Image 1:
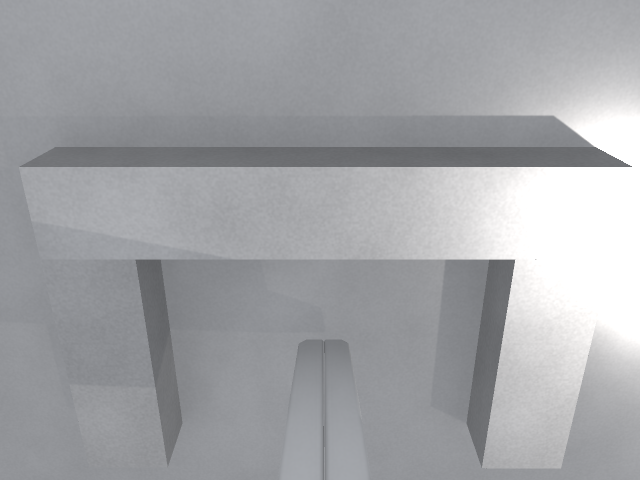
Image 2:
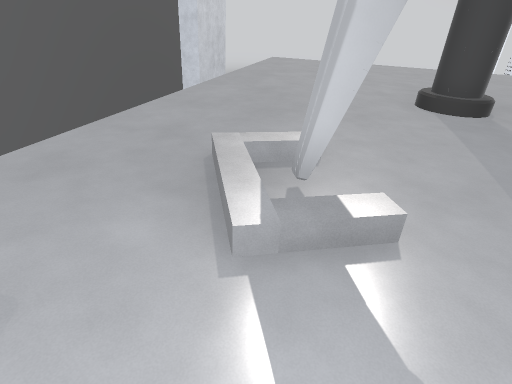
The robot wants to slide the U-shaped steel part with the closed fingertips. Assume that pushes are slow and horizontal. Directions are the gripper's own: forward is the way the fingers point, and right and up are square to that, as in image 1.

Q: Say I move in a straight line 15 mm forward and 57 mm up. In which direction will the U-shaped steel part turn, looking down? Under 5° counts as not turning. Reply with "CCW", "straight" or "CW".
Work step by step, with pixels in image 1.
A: The push goes from (323, 346) to (320, 104).
In image 1, it goes mostly up.
The center of mass is at (324, 281).
The push's line passes through the center of mass.
Pushing up, through the center of mass, slides it with almost no turn.
Answer: straight

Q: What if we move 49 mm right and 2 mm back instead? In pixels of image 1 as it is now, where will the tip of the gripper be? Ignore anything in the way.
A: (524, 352)
